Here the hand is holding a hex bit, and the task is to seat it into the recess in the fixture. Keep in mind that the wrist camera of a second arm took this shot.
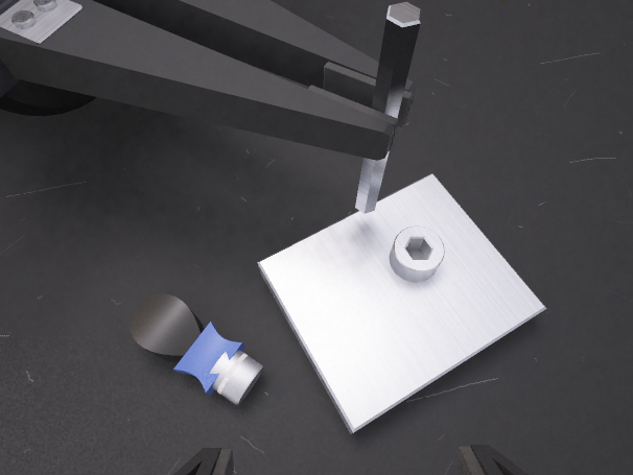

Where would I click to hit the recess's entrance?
(419, 247)
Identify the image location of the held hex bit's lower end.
(365, 205)
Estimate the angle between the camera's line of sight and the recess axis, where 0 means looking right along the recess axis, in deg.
29
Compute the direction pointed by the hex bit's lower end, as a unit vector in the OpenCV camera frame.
[-0.01, 0.44, 0.90]
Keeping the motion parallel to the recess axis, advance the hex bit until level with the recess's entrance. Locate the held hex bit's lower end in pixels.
(365, 205)
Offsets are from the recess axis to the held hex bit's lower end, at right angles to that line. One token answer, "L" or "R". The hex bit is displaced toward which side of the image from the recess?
L
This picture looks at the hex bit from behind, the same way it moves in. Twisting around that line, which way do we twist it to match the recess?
Clockwise.
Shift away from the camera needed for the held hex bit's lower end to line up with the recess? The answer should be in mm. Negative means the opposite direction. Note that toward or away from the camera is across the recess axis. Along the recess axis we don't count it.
-10.0
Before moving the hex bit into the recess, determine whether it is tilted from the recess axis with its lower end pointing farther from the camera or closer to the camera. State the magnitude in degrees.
1° closer
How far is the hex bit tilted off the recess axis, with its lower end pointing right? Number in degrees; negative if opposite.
-1
